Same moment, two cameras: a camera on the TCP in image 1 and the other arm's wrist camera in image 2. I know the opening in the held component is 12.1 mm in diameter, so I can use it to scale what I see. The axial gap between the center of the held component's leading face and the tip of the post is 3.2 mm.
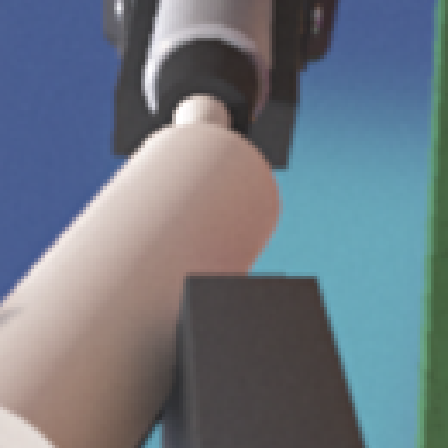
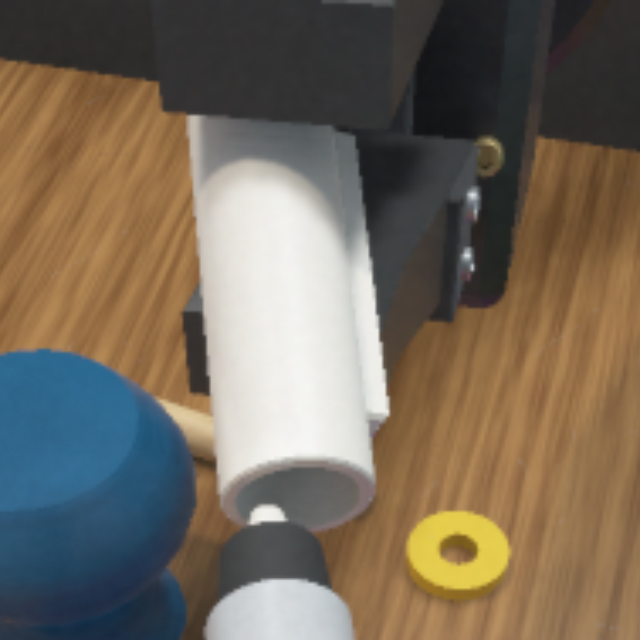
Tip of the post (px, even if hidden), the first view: (198, 146)
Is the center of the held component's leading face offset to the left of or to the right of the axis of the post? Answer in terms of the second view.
Right
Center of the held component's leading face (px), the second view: (298, 499)
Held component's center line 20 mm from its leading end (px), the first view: (121, 305)
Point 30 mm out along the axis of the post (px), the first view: (175, 336)
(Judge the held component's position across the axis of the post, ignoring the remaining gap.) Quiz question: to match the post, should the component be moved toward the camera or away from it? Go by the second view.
Toward it
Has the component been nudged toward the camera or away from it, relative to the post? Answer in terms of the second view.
Away from it
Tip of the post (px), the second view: (267, 518)
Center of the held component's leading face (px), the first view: (205, 194)
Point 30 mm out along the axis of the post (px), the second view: (244, 312)
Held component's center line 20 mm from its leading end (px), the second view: (279, 316)
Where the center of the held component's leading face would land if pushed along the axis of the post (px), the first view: (207, 177)
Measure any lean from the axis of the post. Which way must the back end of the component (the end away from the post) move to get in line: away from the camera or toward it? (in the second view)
Away from the camera
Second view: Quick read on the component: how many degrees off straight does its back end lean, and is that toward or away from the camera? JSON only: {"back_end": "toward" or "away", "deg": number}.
{"back_end": "toward", "deg": 17.4}
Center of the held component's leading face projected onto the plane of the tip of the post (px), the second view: (301, 524)
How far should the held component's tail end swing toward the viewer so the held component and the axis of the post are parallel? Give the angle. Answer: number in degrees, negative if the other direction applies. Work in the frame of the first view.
-0.1
